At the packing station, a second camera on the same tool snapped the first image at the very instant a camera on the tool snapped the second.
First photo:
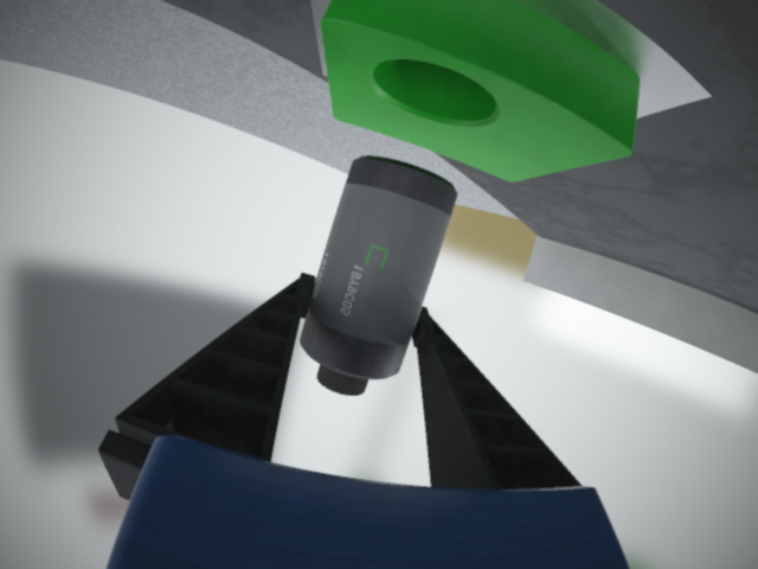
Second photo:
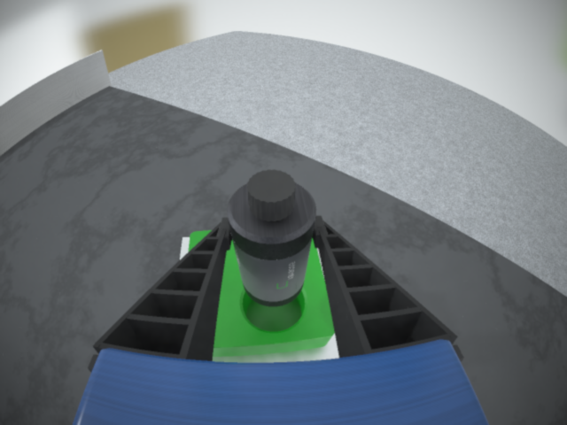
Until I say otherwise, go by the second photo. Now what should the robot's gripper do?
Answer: It's lined up and straight, so guide it straight in.
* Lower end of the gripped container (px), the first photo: (406, 173)
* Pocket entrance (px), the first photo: (432, 96)
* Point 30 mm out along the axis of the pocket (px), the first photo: (410, 165)
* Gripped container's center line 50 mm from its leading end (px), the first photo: (367, 298)
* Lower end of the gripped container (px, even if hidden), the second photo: (273, 279)
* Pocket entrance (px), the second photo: (273, 301)
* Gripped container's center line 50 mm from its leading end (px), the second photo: (272, 236)
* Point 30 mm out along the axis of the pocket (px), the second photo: (273, 284)
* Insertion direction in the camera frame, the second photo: [-0.02, 0.67, 0.74]
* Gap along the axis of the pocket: 33.2 mm
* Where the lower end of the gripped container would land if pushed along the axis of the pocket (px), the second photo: (273, 298)
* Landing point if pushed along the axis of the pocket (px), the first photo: (430, 98)
